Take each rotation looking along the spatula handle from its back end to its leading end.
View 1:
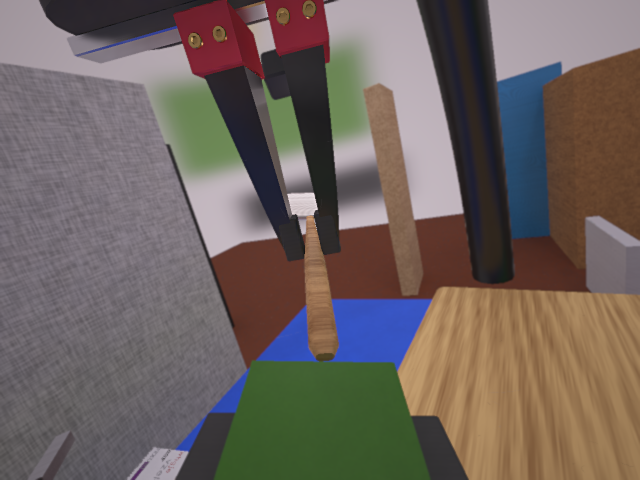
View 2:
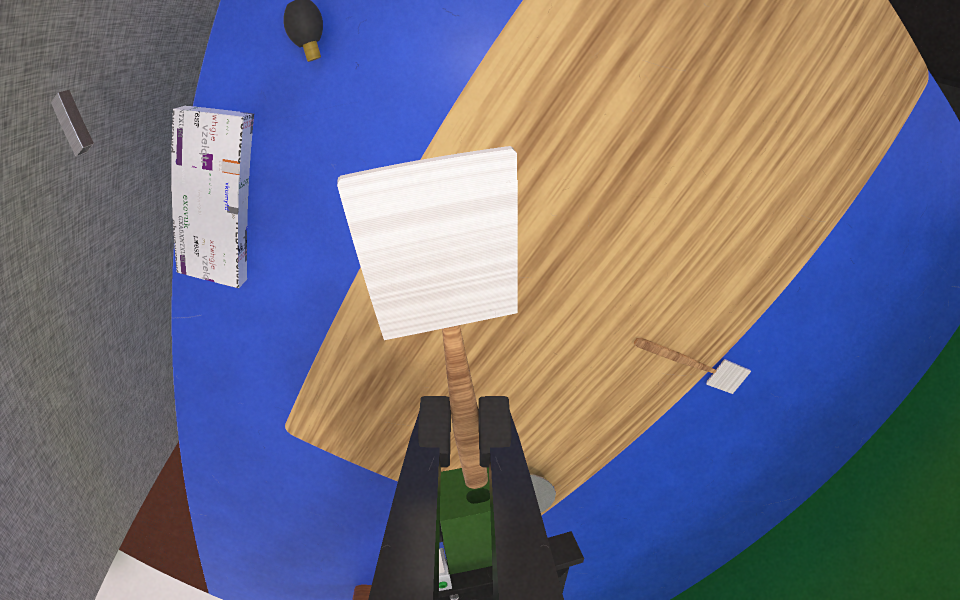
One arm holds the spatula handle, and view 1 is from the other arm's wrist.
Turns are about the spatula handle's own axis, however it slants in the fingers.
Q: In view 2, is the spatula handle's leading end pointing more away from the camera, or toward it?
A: away
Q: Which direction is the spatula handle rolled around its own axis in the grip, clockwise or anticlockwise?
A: anticlockwise
